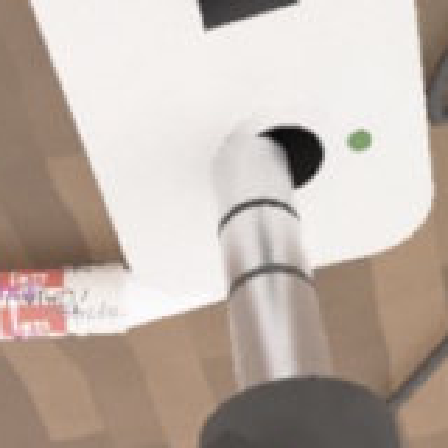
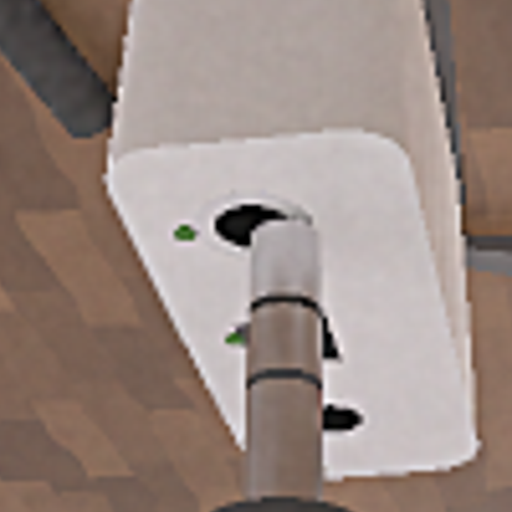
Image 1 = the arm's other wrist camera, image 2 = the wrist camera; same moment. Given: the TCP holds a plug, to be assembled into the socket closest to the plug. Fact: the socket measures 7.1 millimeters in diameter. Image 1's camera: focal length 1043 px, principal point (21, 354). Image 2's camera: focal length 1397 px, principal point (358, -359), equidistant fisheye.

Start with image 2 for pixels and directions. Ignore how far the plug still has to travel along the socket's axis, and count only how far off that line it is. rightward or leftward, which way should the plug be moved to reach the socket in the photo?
leftward
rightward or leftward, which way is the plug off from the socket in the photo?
rightward
